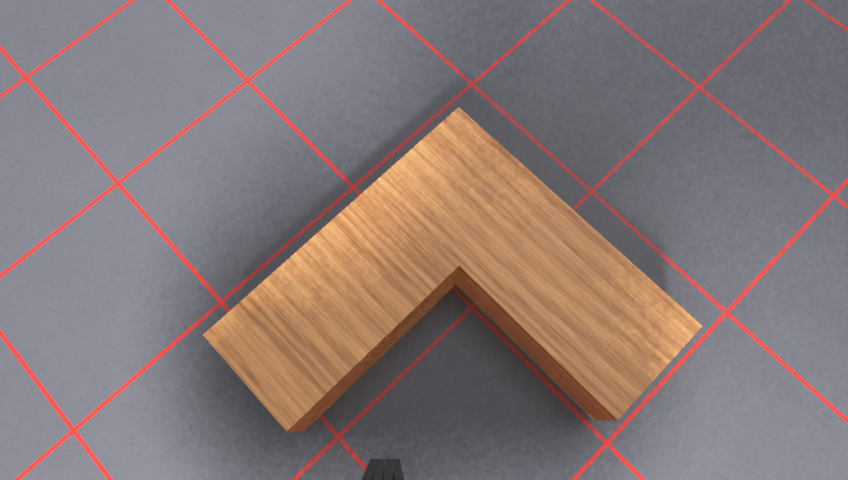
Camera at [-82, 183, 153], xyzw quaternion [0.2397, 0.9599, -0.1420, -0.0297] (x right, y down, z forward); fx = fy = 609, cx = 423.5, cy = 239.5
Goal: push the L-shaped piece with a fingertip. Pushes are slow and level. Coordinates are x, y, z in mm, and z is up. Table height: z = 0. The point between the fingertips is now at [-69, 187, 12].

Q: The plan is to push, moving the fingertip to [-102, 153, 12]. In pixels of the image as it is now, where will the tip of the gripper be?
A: [441, 264]

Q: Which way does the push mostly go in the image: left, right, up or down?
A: up

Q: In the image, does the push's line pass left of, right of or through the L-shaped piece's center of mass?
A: Left of it

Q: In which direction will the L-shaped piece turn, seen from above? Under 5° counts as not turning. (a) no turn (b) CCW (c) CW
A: c

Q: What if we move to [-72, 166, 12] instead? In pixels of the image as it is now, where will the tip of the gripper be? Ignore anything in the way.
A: [357, 375]

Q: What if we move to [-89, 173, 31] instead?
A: [434, 359]
